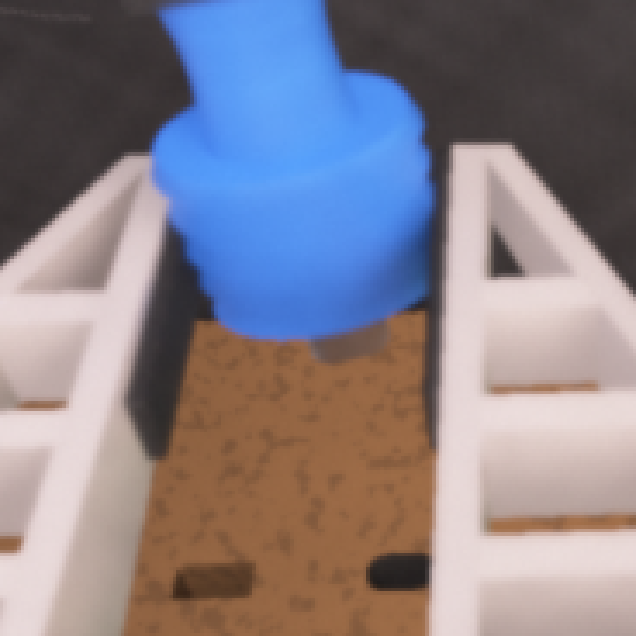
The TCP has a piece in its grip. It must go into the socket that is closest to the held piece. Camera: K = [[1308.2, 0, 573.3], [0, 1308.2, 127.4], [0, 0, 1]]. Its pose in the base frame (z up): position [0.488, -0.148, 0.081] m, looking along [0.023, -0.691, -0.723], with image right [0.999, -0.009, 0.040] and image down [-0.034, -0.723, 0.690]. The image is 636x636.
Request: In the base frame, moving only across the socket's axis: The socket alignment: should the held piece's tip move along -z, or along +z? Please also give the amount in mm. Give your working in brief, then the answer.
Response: Move right ≈ -0.1 mm, along [0.97, 0.01, -0.26]
Move to the far side ≈ -3.7 mm, along [-0.26, 0.00, -0.97]
z: -0.1 × -0.26 + -3.7 × -0.97 = 3.6 mm
Answer: +z, 3.6 mm
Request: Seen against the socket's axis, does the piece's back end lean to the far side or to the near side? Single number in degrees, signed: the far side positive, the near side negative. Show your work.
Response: If it were straight, the piece would be seen about 38° from end-on
It's seen about 30° from end-on
Its back end leans 38 - 30 = 8° to the near side, so its tip points to the far side
Answer: -8
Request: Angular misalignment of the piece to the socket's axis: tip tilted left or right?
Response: Right
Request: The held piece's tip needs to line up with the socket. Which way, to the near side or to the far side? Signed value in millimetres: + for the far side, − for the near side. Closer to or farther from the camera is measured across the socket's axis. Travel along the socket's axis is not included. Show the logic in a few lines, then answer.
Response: Tip at (350, 341), socket at (401, 571)
Gap along the axis ≈ 25.8 mm
Pushed straight in, it lands at (393, 531)
Its miss has a component of 40.9 px to the far side
Scale that way ≈ 11.05 px/mm
Offset = 40.9 / 11.05 = 3.7 mm
Answer: -3.7
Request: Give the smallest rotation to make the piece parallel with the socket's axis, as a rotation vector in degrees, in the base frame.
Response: [-9, 0, 0]
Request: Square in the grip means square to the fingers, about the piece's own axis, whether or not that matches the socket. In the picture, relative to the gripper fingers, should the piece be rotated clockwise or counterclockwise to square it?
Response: It should be rotated clockwise.
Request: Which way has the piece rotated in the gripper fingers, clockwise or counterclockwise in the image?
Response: Counterclockwise
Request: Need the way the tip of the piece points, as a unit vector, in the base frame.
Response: [0.01, -0.99, -0.15]
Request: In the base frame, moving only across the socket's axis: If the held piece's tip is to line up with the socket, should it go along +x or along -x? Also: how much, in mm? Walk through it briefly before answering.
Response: Move right ≈ -0.1 mm, along [0.97, 0.01, -0.26]
Move to the far side ≈ -3.7 mm, along [-0.26, 0.00, -0.97]
x: -0.1 × 0.97 + -3.7 × -0.26 = 0.9 mm
Answer: +x, 0.9 mm
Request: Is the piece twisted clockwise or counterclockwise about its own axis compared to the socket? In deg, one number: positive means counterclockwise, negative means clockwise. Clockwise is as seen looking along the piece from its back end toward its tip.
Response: 12
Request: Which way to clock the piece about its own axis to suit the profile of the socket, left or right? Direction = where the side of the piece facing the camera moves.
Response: Left
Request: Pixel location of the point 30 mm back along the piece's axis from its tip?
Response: (260, 58)
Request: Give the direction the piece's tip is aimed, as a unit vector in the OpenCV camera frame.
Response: [0.02, 0.61, 0.79]
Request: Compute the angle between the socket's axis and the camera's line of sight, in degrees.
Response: 29°
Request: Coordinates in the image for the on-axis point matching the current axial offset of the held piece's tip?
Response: (358, 384)
